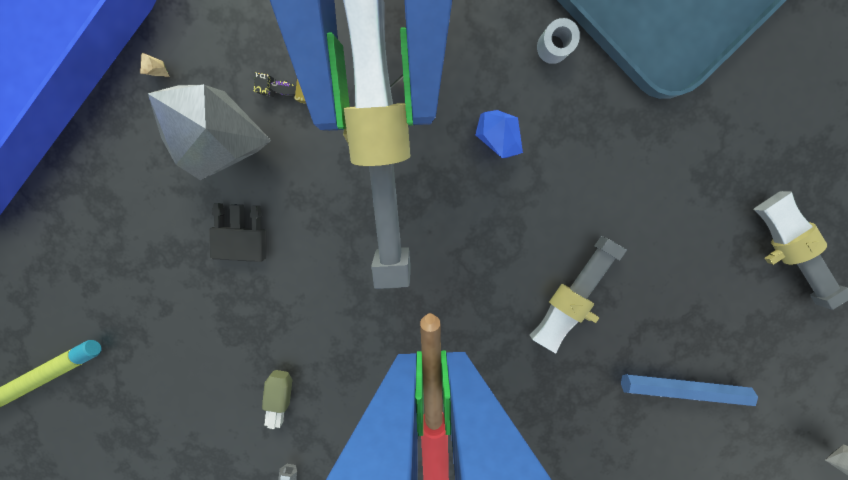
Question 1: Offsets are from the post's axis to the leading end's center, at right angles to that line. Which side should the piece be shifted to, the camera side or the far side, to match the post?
The camera side, 13 mm.
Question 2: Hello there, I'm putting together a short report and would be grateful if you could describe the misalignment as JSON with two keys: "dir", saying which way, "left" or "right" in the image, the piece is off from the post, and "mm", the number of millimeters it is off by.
{"dir": "left", "mm": 12}
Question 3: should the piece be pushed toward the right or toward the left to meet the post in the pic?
toward the right
